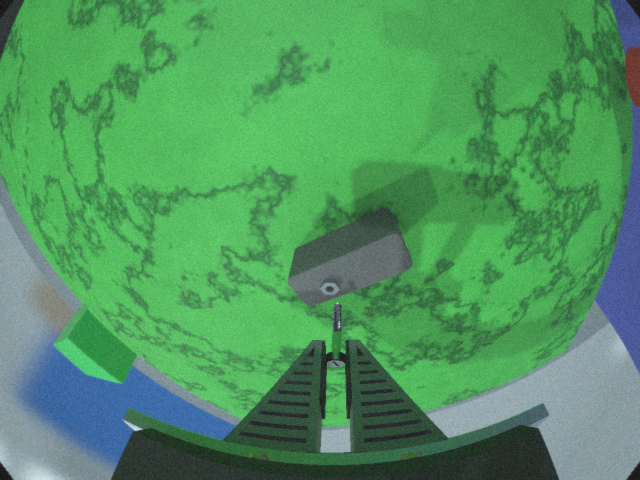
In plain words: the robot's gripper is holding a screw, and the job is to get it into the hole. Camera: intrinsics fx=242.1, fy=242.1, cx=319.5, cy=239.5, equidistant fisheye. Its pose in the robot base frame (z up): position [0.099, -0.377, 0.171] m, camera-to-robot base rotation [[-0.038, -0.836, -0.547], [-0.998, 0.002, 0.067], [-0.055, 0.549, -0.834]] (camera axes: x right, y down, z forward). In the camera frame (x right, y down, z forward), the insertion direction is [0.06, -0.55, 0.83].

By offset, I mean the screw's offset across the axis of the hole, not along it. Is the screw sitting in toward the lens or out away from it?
in
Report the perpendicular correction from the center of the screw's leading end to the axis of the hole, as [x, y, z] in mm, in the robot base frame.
[-17.3, 4.6, 0.0]
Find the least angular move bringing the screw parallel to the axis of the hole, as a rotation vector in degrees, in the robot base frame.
[1, 6, 0]
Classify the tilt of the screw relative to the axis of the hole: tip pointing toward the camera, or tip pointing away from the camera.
toward
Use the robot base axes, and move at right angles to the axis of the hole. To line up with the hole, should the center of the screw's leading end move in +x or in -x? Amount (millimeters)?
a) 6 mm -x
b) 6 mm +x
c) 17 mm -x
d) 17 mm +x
c
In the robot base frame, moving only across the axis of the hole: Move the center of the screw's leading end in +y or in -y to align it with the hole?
+y
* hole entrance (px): (329, 289)
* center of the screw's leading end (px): (338, 305)
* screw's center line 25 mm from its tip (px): (336, 356)
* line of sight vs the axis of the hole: 45°
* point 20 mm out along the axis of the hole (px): (328, 315)
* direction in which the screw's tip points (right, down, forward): [0.07, -0.63, 0.77]
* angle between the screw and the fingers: 15°
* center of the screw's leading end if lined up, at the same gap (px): (328, 327)
